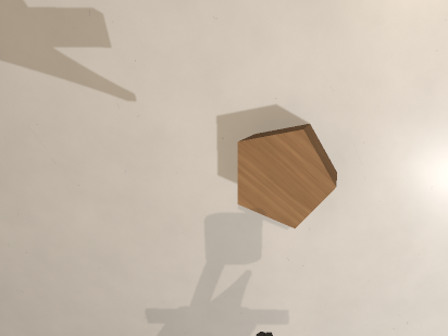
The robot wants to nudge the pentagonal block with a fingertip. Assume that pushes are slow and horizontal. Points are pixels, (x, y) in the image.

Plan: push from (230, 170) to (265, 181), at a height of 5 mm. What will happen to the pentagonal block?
It slides, and turns counterclockwise by about 15° (seen from above).
